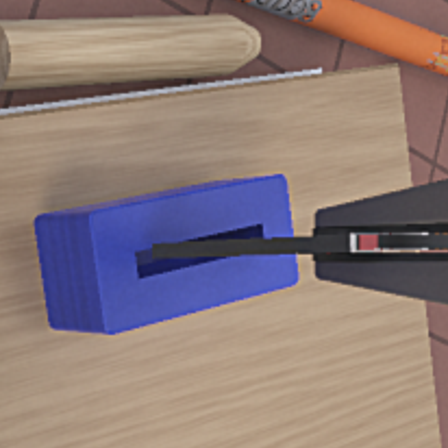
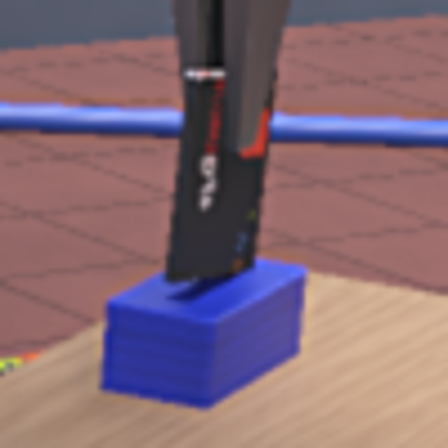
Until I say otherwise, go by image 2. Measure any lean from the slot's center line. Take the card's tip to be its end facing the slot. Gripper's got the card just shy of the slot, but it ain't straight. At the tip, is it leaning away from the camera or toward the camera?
Toward
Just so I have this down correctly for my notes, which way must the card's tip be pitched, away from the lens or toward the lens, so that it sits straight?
Away
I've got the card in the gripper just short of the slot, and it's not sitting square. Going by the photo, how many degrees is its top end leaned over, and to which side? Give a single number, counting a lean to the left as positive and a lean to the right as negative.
-1.7°
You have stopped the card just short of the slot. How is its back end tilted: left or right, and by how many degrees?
Right, 1.7°
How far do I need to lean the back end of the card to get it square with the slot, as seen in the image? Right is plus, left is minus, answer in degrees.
-1.7°
